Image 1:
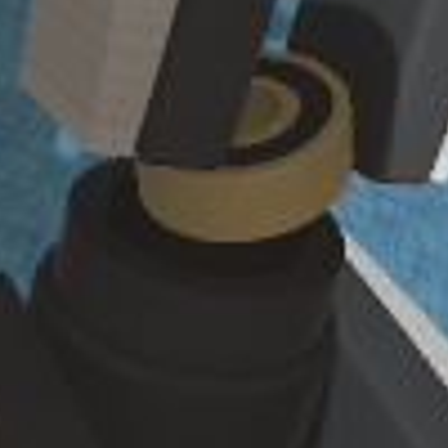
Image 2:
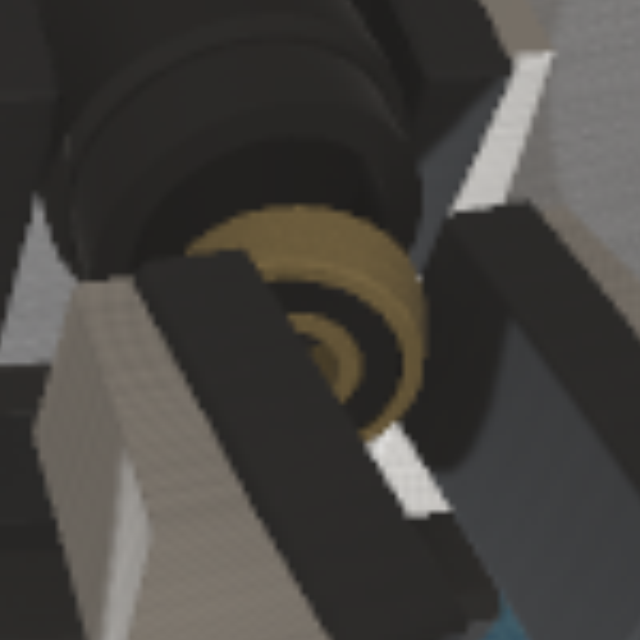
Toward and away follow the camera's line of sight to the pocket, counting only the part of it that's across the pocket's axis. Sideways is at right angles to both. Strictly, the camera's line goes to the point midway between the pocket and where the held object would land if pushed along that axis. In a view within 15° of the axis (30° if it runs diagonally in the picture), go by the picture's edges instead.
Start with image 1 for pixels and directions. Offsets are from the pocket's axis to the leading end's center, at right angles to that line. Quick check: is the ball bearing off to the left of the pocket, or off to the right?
It's off to the right.

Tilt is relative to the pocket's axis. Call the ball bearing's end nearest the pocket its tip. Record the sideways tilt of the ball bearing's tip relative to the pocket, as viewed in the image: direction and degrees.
Right, 16°

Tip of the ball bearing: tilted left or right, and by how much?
Right by 16°

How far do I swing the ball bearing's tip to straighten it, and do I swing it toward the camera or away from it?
14°, toward the camera

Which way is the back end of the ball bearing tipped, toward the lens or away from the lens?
Toward the lens

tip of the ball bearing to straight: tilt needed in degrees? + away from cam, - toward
-14°
